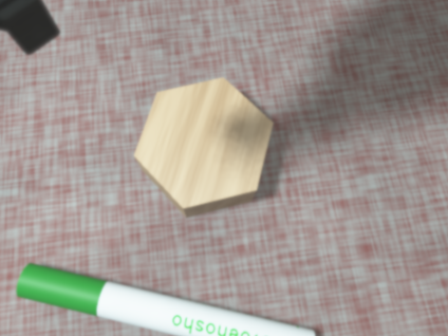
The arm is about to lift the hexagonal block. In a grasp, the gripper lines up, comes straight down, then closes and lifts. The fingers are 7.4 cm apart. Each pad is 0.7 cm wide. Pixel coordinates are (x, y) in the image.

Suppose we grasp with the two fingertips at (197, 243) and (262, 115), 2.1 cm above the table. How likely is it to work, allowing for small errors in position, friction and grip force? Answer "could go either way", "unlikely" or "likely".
could go either way
